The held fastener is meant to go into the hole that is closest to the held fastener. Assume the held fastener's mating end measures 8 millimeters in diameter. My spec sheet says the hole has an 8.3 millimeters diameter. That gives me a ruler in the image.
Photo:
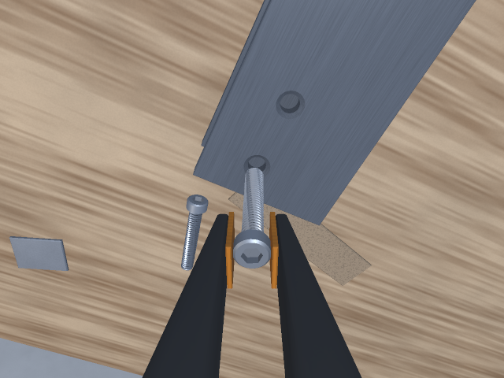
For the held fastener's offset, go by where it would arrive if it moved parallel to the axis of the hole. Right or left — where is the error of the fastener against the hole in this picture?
Left
